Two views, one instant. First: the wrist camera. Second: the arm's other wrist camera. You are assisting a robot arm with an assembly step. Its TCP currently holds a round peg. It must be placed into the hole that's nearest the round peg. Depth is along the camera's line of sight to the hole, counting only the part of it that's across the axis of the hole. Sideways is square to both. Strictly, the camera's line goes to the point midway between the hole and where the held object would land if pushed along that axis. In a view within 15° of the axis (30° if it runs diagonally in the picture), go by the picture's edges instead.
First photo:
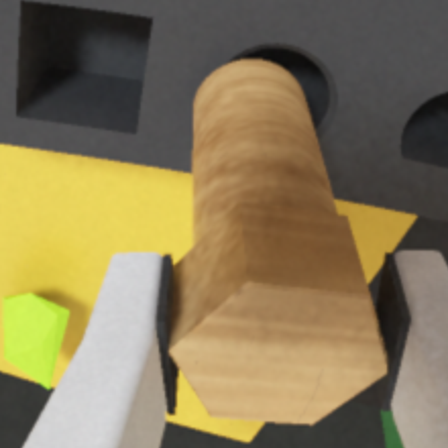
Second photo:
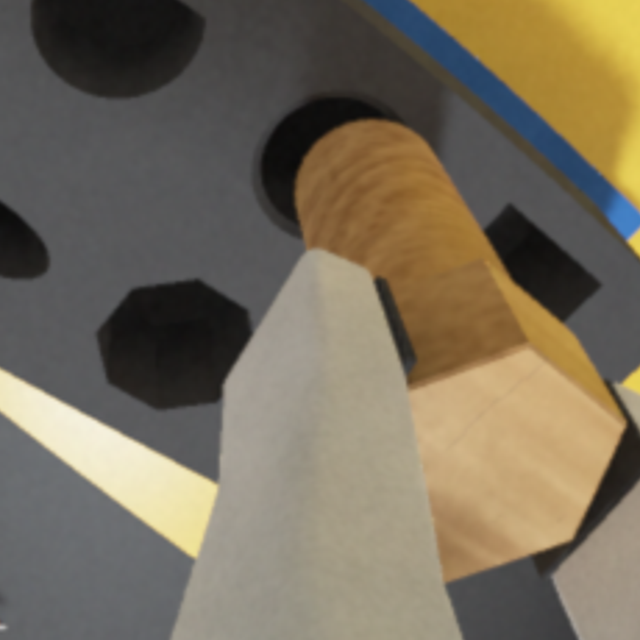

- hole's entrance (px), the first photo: (275, 101)
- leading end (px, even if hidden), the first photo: (249, 107)
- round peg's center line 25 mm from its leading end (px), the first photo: (256, 156)
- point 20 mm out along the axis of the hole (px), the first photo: (277, 137)
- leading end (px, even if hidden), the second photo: (367, 186)
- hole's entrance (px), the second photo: (335, 170)
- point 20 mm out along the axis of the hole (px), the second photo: (355, 216)
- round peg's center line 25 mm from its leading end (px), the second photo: (390, 242)
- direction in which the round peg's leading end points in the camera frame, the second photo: [0.02, -0.50, 0.87]
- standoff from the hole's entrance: 2.6 mm
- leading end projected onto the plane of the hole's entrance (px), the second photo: (365, 181)
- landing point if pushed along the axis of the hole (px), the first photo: (249, 103)
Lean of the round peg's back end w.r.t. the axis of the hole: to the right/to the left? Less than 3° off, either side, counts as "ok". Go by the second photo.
ok
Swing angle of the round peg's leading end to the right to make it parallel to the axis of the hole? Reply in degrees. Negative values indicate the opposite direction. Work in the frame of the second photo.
-2
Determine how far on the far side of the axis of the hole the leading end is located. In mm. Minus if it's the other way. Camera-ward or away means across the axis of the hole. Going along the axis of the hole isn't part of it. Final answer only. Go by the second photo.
5.1
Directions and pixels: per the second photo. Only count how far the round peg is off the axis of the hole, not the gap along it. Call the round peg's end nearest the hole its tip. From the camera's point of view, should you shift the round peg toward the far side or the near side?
The near side
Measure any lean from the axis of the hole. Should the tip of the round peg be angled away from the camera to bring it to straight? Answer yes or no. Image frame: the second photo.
no
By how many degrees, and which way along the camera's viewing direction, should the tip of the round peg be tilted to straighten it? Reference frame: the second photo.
4° toward the camera
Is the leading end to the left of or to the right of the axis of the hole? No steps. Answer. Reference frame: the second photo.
right
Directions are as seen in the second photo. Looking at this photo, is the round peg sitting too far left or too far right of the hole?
It's sitting too far right.
